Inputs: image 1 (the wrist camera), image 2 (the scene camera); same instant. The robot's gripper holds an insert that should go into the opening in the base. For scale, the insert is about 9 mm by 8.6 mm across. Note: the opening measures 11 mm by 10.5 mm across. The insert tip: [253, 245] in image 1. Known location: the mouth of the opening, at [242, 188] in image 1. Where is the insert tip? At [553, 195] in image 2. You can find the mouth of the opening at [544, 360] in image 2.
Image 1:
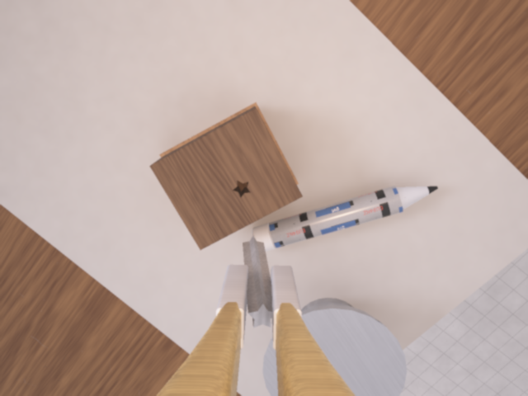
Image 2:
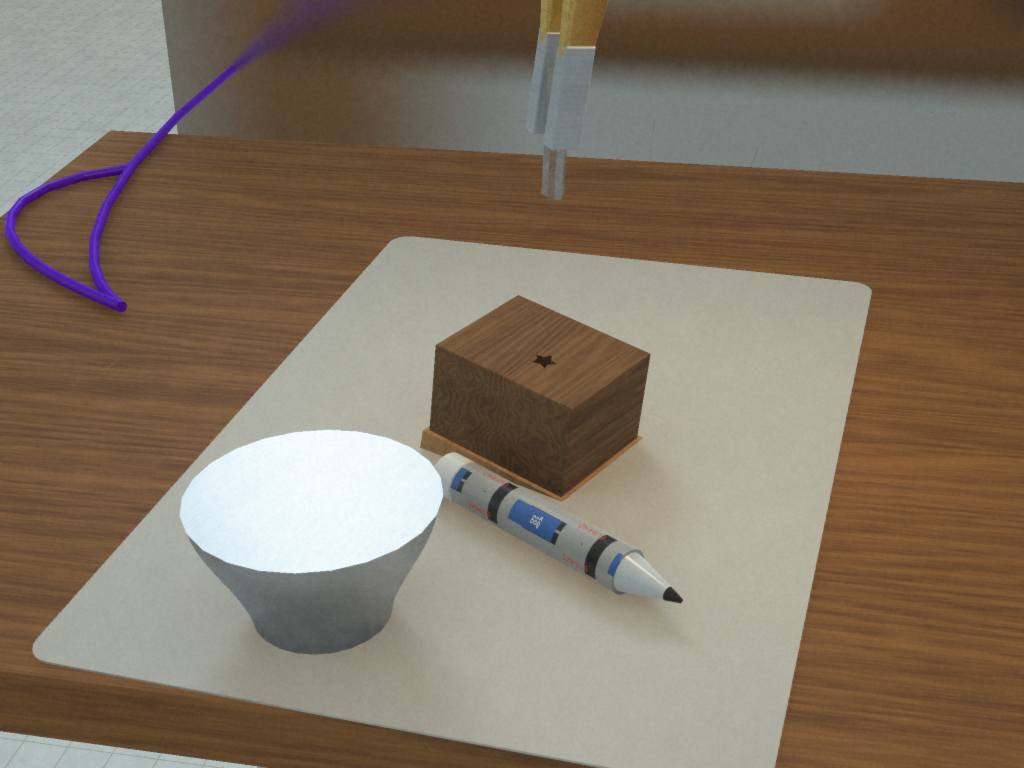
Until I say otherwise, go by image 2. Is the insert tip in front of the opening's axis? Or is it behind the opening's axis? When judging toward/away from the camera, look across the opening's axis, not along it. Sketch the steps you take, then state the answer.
Tip at [553, 195], opening at [544, 360]
Gap along the axis ≈ 81.7 mm
Pushed straight in, it lands at [533, 370]
Its miss has a component of 10.7 px toward the viewer
Scale that way ≈ 1.26 px/mm
Offset = 10.7 / 1.26 = 8.5 mm
Final answer: in front

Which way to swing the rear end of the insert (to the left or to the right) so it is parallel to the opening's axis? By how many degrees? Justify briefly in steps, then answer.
Tip at [553, 195]
10 mm back along its center line: [554, 173]
If it were straight, that would be at [555, 172]
The difference has a component of 1.3 px to the left
At about 2.57 px/mm, that's 1.3 / 2.57 = 0.5 mm
Its rear end leans asin(0.5 / 10) = 3° that way, so its tip points to the right
Final answer: 3 degrees right
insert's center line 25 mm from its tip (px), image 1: [256, 273]
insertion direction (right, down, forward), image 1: [-0.04, -0.23, 0.97]
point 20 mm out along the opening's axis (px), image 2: [548, 320]
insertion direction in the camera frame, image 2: [-0.09, 0.83, 0.54]
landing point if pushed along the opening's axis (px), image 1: [250, 200]

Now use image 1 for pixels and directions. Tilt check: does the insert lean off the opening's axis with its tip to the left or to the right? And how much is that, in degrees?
2 degrees left

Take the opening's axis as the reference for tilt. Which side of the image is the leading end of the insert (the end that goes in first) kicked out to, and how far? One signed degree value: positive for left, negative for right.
2°

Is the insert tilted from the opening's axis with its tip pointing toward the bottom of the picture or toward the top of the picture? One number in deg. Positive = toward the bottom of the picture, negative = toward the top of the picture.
-5

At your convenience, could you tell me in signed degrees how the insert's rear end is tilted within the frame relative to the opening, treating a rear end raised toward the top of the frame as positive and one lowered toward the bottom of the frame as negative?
-5°

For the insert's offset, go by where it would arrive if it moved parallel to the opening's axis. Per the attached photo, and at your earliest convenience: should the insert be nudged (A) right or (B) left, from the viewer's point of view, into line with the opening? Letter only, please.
B

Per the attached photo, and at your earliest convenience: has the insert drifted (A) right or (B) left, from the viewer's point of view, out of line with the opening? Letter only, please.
A
